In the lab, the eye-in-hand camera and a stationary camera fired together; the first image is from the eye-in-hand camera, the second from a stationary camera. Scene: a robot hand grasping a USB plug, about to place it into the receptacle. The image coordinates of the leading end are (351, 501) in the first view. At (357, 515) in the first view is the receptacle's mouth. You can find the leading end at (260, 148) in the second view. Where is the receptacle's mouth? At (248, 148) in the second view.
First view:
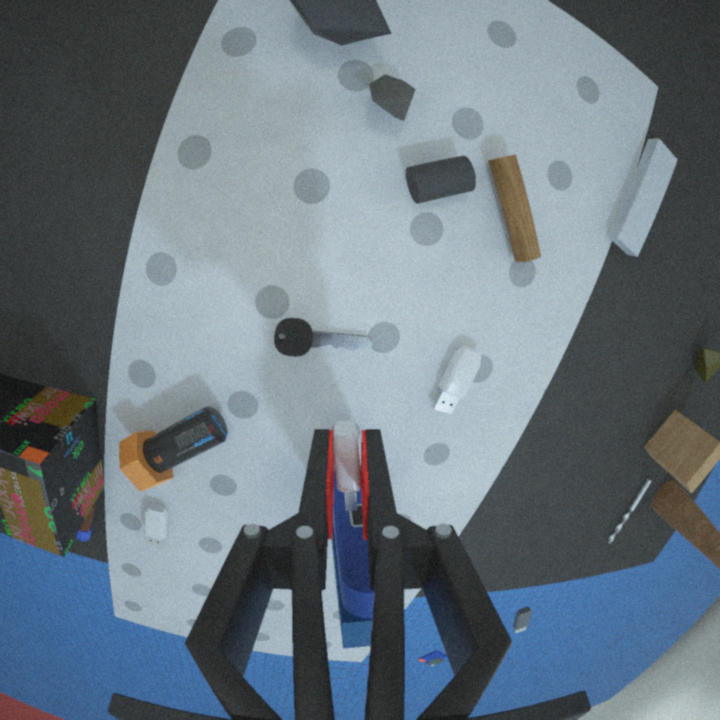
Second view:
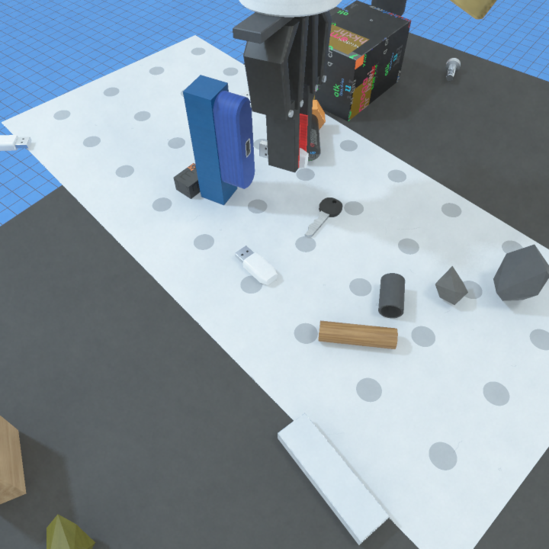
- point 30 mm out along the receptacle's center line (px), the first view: (358, 462)
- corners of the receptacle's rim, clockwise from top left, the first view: (350, 506), (362, 505), (365, 524), (353, 525)
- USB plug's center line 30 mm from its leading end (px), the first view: (346, 445)
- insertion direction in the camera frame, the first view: [-0.01, 0.93, 0.37]
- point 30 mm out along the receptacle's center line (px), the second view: (282, 159)
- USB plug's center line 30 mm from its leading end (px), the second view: (296, 158)
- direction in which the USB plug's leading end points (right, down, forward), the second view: [-0.92, -0.31, 0.24]
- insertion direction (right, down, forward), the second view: [-0.89, -0.36, 0.28]
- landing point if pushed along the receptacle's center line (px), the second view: (249, 144)
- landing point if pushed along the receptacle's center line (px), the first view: (351, 517)
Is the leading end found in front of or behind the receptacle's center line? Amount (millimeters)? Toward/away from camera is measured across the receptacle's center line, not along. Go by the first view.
in front, 1.3 mm
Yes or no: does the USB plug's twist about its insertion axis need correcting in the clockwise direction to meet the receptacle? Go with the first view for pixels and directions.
No
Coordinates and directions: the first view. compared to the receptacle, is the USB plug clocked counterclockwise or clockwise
clockwise
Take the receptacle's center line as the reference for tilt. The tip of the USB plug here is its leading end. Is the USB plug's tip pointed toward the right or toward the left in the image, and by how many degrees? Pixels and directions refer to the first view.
Toward the right, 4.0°
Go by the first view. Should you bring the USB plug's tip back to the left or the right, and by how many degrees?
The left, 4.0°
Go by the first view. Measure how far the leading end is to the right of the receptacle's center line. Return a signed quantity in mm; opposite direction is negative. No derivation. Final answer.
-2.9
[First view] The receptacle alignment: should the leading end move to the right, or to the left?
right
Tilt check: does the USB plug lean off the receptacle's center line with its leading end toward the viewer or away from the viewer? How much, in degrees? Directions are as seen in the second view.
toward, 2.8°
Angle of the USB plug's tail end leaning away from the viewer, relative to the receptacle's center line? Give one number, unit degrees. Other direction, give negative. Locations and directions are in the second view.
2.8
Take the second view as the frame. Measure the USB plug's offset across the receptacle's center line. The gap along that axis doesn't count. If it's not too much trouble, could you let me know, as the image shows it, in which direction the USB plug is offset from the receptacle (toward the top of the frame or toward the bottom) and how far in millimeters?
Toward the top of the frame, 2.7 mm
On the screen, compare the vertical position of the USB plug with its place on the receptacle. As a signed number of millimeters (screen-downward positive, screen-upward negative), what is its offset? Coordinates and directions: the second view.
-2.7 mm
